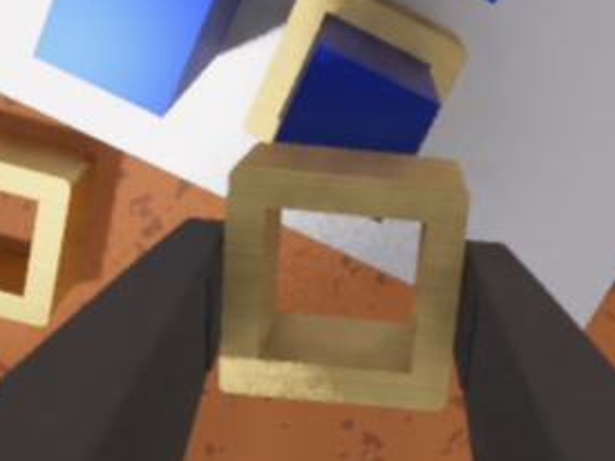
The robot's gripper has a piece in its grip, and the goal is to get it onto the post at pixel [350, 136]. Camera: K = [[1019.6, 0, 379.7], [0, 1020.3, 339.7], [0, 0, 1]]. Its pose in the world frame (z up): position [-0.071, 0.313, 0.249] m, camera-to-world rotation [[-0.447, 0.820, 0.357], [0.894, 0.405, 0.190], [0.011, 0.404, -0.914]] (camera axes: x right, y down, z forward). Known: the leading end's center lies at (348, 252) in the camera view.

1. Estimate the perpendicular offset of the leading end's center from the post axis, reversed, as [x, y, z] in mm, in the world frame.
[-15.6, -7.3, 0.0]
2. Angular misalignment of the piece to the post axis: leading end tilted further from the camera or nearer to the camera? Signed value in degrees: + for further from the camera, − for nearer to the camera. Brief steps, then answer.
Leading end at (348, 252)
20 mm back along its center line: (341, 288)
If it were straight, that would be at (345, 300)
The difference has a component of 11.5 px nearer to the camera
At about 6.99 px/mm, that's 11.5 / 6.99 = 1.6 mm
Its back end leans asin(1.6 / 20) = 5° that way, so its leading end points further from the camera
Final answer: 5
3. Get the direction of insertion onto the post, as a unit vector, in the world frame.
[0.00, 0.00, -1.00]
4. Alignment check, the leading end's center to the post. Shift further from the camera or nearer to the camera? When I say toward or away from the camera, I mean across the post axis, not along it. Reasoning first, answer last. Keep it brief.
Leading end at (348, 252), post at (350, 136)
Gap along the axis ≈ 1.9 mm
Pushed straight on, it lands at (348, 248)
Its miss has a component of 111.4 px further from the camera
Scale that way ≈ 6.48 px/mm
Offset = 111.4 / 6.48 = 17.2 mm
Final answer: nearer
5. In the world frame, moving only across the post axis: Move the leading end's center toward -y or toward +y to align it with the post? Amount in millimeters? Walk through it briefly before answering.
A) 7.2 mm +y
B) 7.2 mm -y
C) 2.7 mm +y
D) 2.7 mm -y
Move to the right ≈ -0.7 mm, along [-0.38, 0.92, 0.00]
Move further from the camera ≈ -17.2 mm, along [0.92, 0.38, 0.00]
y: -0.7 × 0.92 + -17.2 × 0.38 = -7.2 mm
Final answer: B
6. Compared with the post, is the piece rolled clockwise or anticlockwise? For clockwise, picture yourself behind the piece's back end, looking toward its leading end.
anticlockwise
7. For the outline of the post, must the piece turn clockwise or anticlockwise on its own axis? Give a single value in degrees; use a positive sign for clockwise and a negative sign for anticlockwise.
21
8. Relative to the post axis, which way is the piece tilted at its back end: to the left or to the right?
left
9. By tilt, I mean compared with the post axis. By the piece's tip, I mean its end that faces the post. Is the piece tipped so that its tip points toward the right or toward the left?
Its tip points toward the right.
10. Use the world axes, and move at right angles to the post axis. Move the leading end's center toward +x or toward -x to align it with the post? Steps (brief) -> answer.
Move to the right ≈ -0.7 mm, along [-0.38, 0.92, 0.00]
Move further from the camera ≈ -17.2 mm, along [0.92, 0.38, 0.00]
x: -0.7 × -0.38 + -17.2 × 0.92 = -15.6 mm
Final answer: -x
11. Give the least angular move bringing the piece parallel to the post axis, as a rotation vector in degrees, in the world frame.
[-4, 4, 0]
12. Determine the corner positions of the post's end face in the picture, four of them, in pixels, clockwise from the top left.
(317, 42), (442, 105), (380, 224), (260, 166)
